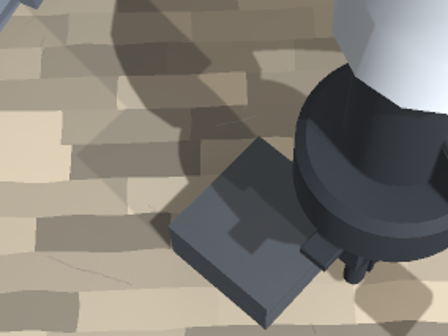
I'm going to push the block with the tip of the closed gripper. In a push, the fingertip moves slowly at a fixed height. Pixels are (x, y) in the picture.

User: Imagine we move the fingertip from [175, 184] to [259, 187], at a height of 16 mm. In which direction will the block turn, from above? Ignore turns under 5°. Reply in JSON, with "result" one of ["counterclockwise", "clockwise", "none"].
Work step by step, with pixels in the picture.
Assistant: In the picture, it goes mostly right.
The center of mass is at [262, 232].
The push's line passes above the center of mass.
Pushing right, above the center of mass, turns it clockwise.
Answer: {"result": "clockwise"}
